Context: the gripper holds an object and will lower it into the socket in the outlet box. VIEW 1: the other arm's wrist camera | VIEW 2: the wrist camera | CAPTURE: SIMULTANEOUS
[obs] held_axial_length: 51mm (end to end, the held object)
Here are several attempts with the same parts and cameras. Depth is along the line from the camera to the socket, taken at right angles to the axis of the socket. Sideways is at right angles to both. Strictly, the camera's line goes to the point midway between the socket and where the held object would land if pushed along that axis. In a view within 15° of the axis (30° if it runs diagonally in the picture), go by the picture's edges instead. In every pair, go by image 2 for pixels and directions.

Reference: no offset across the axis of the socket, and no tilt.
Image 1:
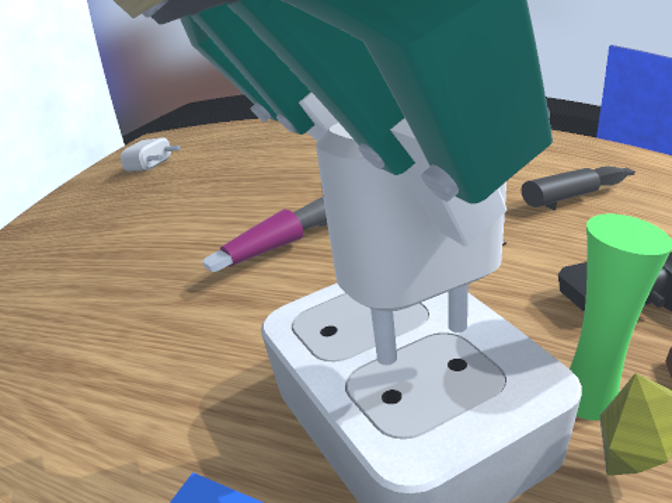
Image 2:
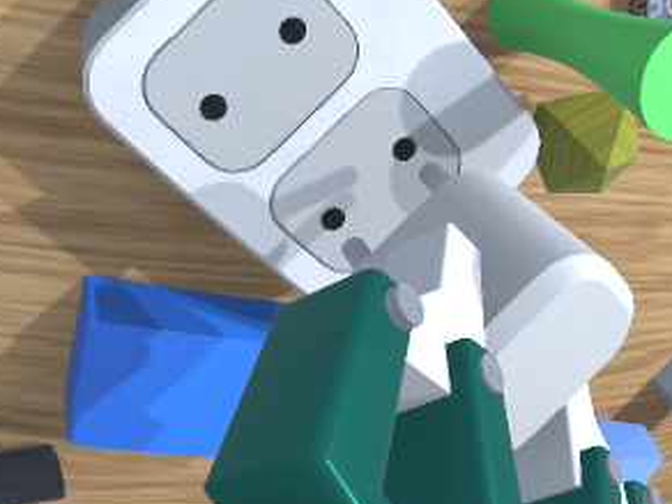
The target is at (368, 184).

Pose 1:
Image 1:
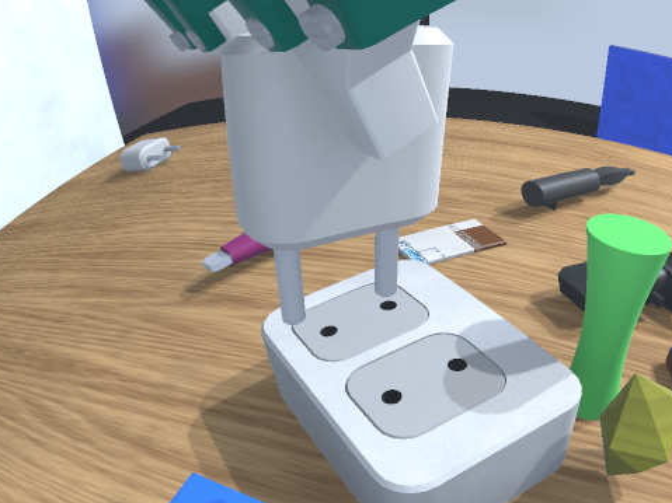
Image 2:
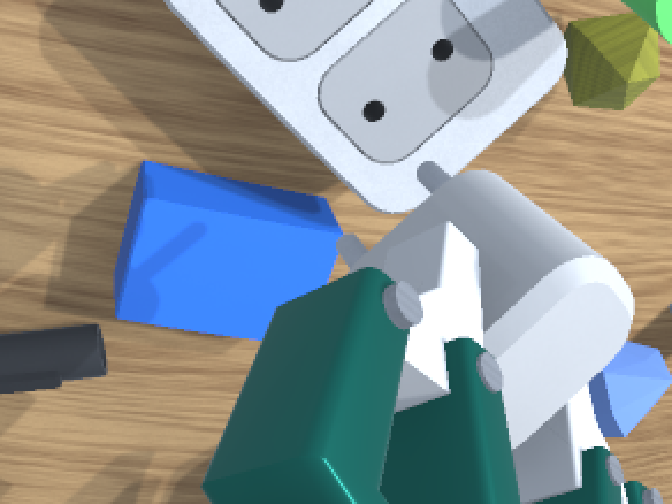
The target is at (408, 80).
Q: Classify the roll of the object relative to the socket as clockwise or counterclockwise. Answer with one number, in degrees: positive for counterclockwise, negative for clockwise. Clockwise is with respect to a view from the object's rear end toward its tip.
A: -3

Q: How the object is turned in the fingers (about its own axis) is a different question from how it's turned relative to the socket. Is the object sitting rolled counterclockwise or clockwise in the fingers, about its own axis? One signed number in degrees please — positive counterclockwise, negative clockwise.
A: -3

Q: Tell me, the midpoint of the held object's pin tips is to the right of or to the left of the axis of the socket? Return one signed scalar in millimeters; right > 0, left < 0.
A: -14

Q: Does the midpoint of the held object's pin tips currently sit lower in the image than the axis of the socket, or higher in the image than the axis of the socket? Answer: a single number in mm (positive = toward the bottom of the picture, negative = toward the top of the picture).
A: +11

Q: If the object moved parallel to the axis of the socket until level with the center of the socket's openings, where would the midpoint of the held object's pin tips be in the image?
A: (343, 137)

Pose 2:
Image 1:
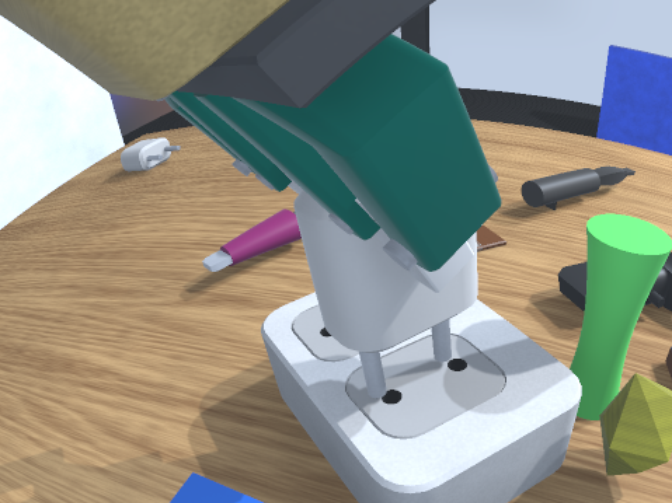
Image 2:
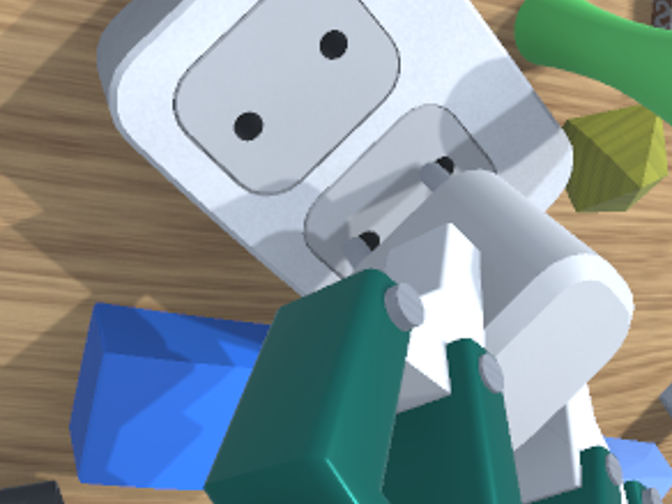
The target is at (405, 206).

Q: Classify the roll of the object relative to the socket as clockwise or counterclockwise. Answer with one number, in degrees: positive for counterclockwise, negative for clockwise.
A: +1

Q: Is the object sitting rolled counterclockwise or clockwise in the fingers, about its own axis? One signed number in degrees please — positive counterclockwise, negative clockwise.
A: 0

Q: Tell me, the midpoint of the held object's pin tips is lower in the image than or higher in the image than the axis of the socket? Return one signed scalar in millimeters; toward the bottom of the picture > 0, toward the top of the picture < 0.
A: +2

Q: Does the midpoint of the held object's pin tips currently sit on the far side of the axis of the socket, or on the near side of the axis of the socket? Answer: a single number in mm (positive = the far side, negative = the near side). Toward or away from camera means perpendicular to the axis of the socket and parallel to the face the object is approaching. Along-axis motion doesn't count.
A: -3

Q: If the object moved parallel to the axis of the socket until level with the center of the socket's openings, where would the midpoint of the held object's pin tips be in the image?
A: (387, 206)

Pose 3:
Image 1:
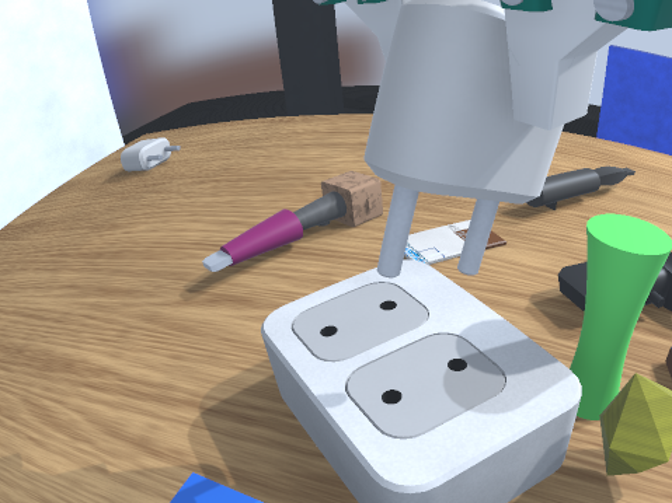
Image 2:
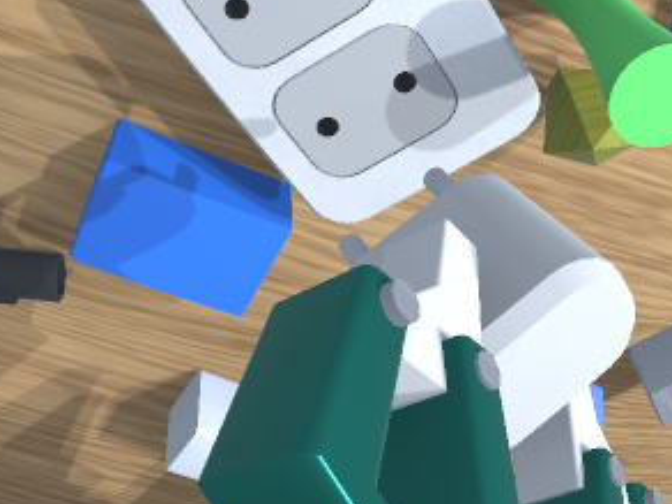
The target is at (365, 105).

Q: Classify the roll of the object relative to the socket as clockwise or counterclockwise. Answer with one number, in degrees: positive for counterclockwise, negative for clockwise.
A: -1

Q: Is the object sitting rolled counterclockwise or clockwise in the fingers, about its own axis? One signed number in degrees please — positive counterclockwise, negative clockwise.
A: -8

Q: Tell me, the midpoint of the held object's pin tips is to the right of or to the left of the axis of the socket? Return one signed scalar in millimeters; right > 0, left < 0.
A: +1

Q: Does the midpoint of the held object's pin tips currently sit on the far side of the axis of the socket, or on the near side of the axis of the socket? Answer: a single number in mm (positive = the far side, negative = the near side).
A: +3

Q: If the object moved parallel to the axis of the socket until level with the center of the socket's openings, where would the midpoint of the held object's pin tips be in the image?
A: (373, 117)
